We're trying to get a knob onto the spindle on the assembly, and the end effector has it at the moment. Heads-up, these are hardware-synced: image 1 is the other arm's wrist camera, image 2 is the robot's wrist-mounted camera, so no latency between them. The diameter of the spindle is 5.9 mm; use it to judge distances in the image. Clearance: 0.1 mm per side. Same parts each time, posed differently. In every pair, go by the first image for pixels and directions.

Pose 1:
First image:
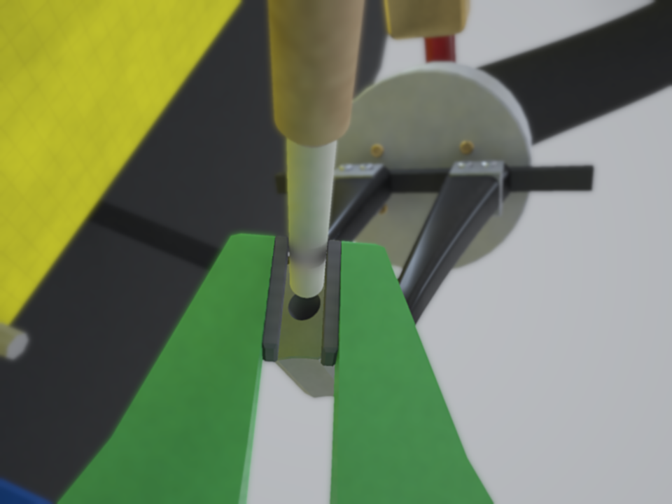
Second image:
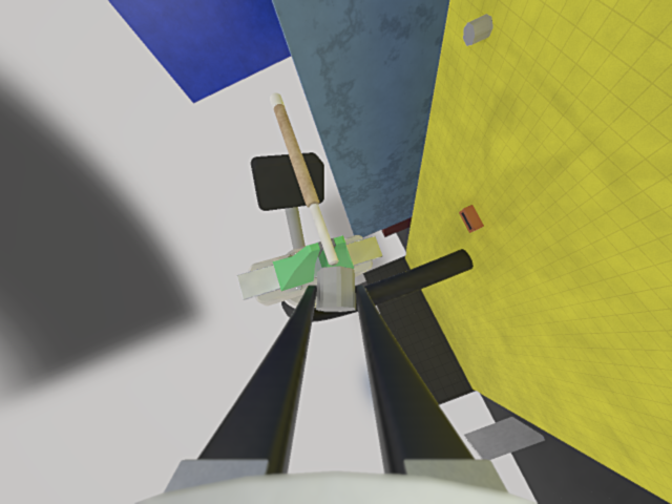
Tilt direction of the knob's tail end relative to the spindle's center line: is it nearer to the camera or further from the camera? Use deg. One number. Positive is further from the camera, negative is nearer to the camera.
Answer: -3

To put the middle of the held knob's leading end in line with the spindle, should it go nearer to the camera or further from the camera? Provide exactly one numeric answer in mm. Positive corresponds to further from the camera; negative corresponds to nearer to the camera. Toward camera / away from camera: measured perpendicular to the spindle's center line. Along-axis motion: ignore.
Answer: 2.0

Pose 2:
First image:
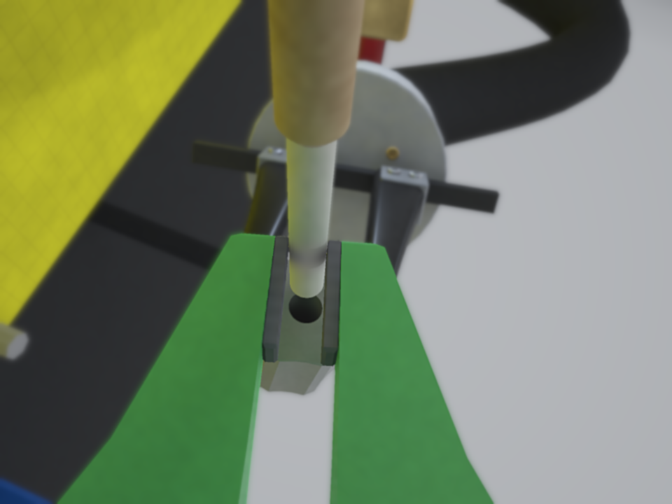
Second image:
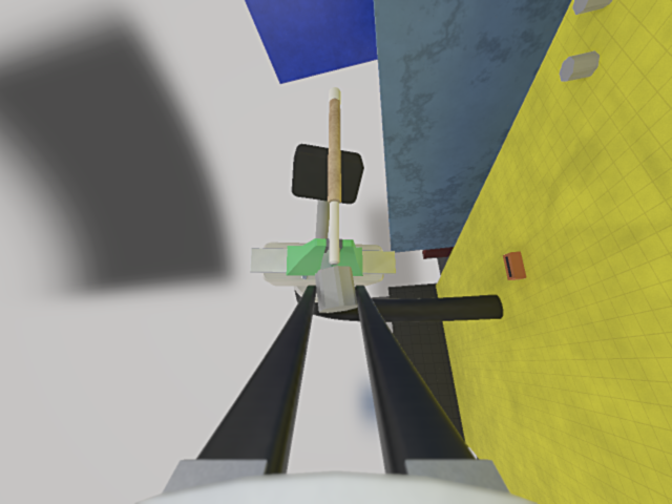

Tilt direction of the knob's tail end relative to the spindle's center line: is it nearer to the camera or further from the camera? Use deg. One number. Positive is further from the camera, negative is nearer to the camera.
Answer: 2

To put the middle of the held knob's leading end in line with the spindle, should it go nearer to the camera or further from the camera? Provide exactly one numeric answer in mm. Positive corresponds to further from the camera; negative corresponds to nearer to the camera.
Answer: 2.6

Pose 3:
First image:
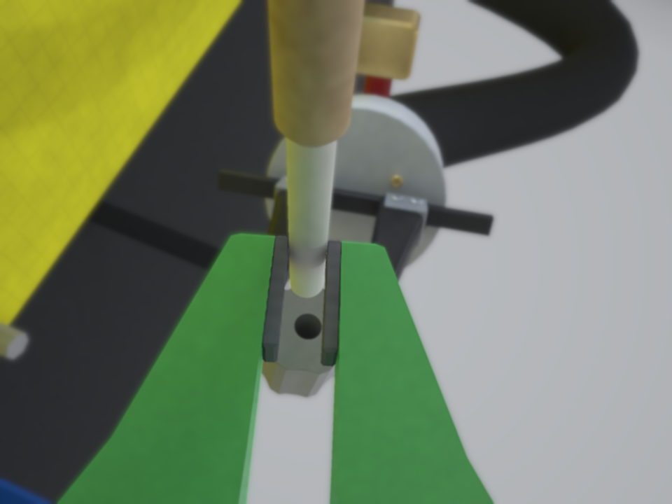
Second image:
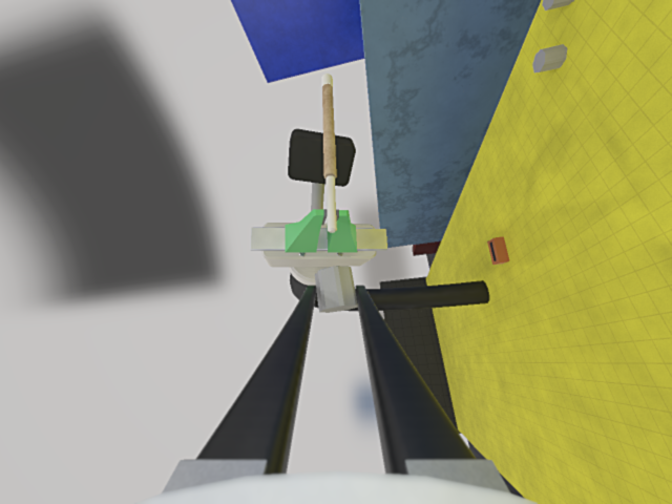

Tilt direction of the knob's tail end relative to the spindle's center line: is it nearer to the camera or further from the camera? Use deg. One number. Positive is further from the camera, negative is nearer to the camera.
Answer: 1

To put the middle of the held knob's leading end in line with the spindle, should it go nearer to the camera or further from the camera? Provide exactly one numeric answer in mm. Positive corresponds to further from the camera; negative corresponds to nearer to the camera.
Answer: -3.4

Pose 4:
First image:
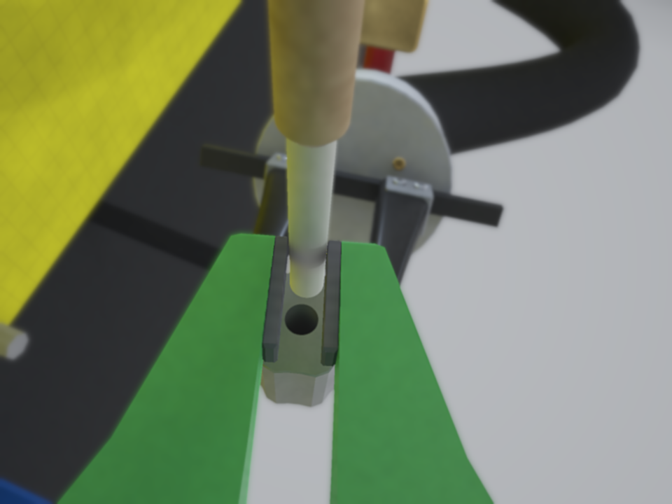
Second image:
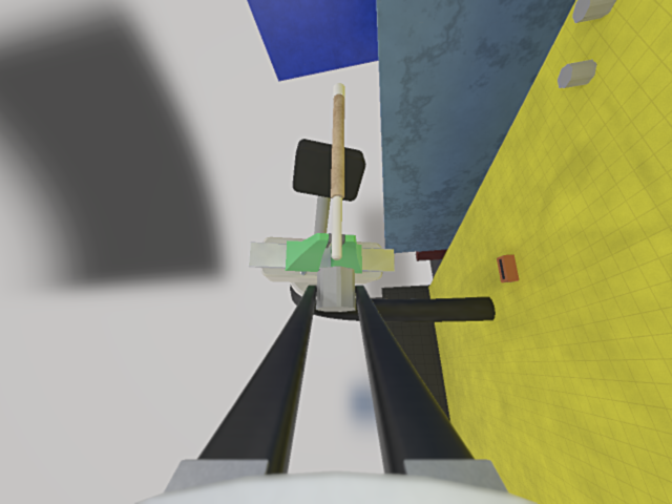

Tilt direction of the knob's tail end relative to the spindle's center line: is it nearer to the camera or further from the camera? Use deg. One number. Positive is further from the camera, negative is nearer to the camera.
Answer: 0

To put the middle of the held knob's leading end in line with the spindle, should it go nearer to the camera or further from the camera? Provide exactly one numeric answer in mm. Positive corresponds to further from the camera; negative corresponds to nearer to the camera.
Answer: 3.9

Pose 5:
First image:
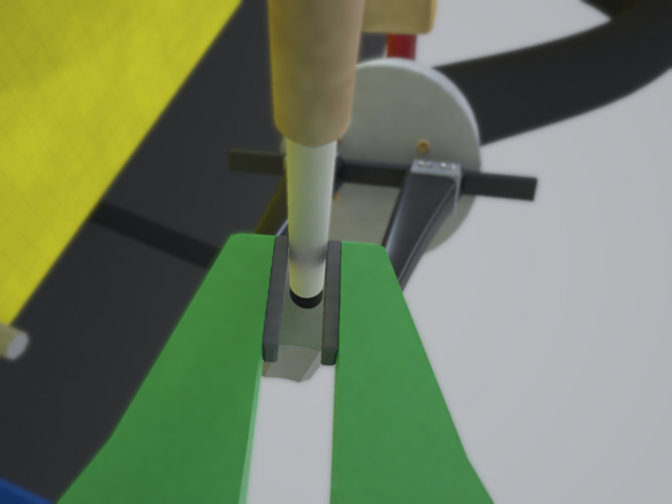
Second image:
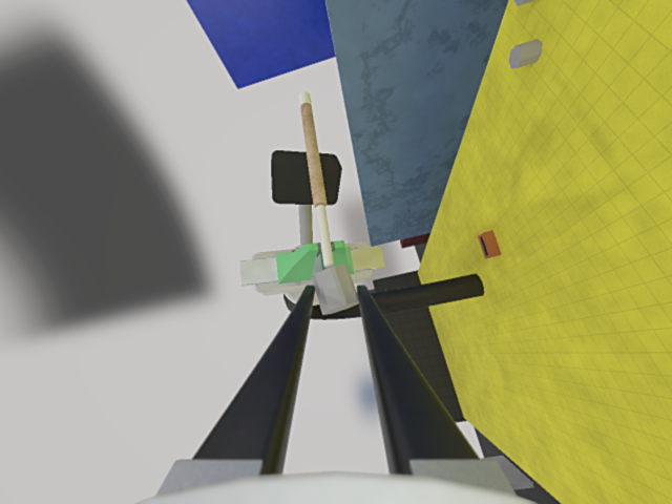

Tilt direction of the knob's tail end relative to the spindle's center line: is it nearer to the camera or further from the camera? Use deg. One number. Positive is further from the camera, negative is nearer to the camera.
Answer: 1

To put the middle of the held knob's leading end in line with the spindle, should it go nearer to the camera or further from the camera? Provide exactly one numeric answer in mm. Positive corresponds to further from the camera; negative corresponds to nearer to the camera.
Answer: 0.0

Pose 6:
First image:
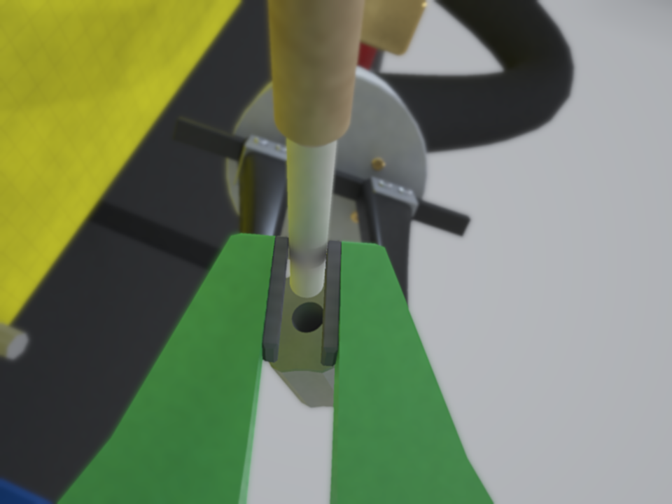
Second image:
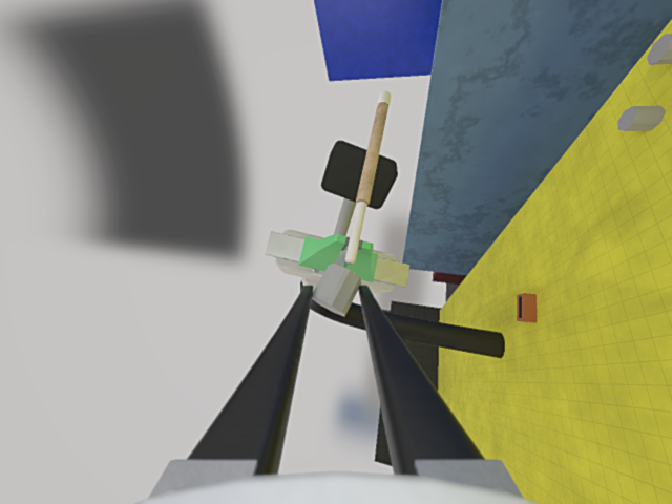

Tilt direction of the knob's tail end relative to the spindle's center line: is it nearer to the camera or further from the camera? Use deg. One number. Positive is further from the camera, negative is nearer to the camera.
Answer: -3

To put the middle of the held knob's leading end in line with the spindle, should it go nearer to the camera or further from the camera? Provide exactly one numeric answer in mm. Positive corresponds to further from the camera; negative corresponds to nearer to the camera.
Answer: 3.8
